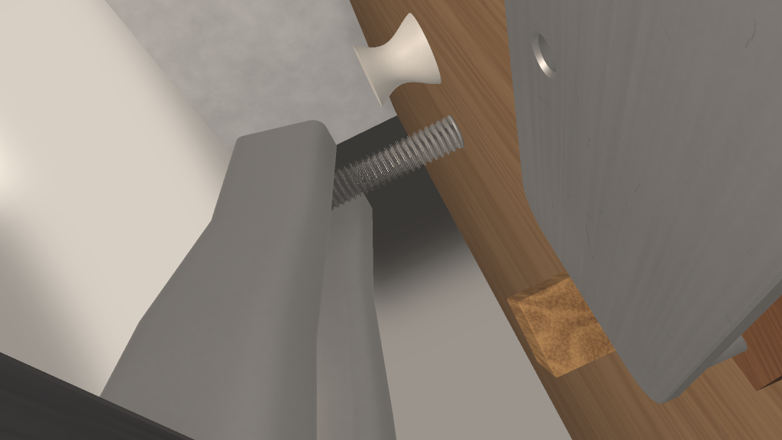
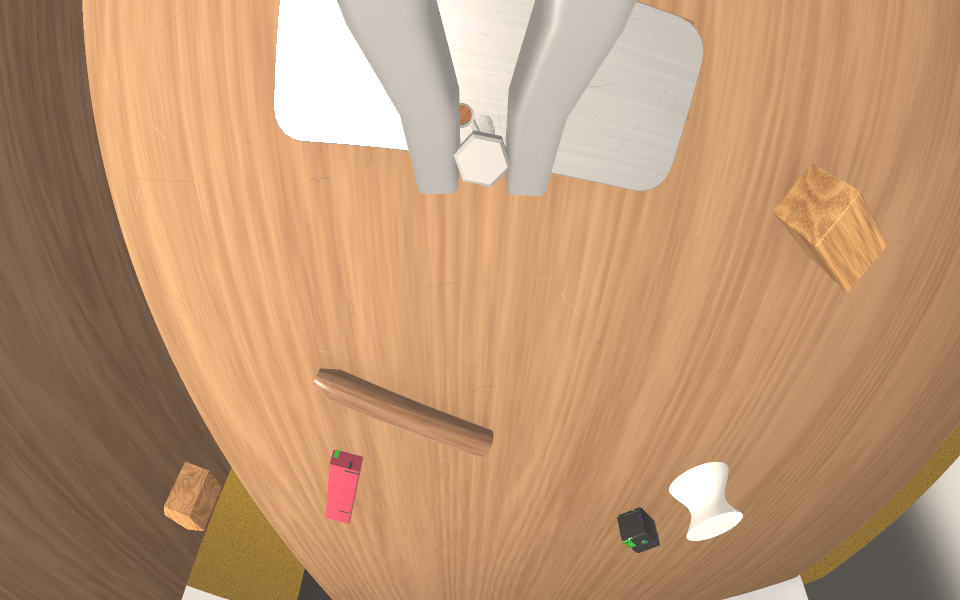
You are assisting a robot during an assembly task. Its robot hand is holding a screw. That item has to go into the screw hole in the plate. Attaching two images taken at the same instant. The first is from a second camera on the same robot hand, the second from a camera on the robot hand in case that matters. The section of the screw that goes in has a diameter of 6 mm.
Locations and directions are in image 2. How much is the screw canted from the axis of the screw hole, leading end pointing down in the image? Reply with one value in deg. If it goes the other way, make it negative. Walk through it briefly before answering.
Leading end at (483, 125)
30 mm back along its center line: (482, 153)
If it were straight, that would be at (482, 153)
The difference has a component of 0.0 px up in the image
At about 4.86 px/mm, that's 0.0 / 4.86 = 0.0 mm
Its rear end leans asin(0.0 / 30) = 0° that way
Answer: 0
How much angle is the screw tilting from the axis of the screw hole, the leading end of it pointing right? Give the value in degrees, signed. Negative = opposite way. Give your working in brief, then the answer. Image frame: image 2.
Leading end at (483, 125)
30 mm back along its center line: (482, 153)
If it were straight, that would be at (482, 153)
The difference has a component of 0.0 px right
At about 5.13 px/mm, that's 0.0 / 5.13 = 0.0 mm
Its rear end leans asin(0.0 / 30) = 0° that way
Answer: 0
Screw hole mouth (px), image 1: (543, 55)
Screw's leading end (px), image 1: (457, 130)
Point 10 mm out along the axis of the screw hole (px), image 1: (484, 84)
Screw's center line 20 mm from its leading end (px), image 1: (347, 183)
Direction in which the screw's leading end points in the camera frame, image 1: [0.90, -0.43, -0.04]
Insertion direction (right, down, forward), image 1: [0.90, -0.43, -0.04]
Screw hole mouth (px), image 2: (461, 115)
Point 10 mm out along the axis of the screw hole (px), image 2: (459, 121)
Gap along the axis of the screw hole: 16.2 mm
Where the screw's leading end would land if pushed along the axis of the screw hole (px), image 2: (483, 115)
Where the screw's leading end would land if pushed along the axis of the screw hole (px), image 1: (547, 87)
